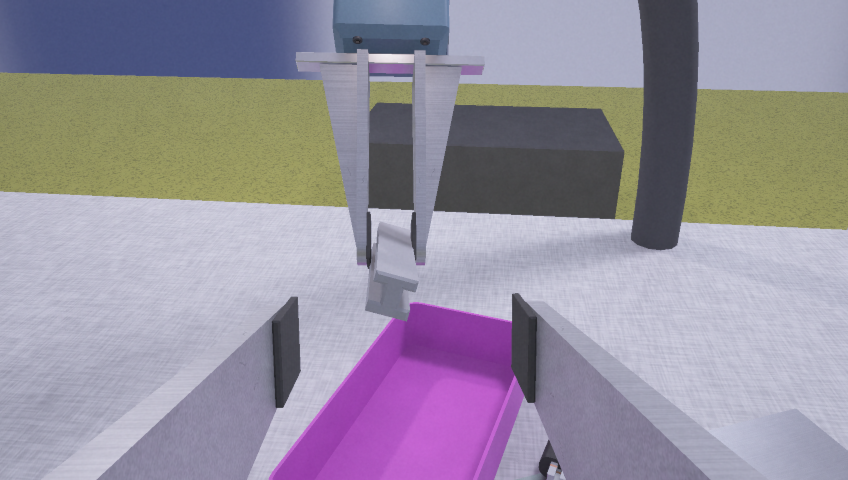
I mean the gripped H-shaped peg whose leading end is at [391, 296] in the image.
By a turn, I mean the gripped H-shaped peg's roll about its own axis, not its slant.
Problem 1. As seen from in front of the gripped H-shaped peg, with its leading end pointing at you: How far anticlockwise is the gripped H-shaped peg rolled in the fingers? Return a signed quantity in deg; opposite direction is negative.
-15.8
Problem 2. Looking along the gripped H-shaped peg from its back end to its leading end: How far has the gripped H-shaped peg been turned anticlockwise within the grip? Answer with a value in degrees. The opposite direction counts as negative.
15.8
